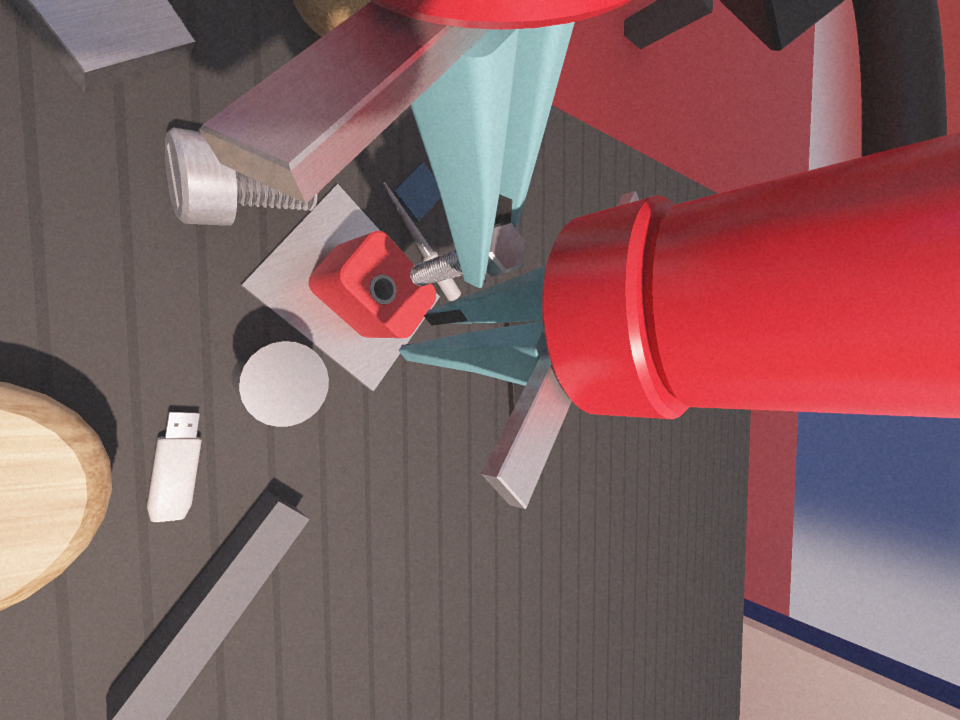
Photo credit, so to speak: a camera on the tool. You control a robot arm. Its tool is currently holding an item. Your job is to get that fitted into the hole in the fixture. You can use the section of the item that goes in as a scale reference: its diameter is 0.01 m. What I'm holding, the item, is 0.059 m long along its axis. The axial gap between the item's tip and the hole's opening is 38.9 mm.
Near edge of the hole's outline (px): (374, 290)
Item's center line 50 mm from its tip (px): (491, 251)
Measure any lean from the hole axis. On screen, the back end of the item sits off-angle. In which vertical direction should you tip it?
Down
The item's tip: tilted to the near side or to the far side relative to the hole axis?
Far side
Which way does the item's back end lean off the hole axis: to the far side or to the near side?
Near side
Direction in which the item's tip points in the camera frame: [-0.60, 0.01, 0.80]
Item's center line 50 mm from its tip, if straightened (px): (499, 261)
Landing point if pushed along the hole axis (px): (376, 283)
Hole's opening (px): (383, 289)
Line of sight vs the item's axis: 31 deg
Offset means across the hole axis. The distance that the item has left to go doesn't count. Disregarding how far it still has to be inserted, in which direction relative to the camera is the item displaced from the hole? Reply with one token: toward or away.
toward
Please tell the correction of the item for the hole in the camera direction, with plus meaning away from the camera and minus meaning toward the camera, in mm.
+3.4 mm
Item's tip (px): (419, 275)
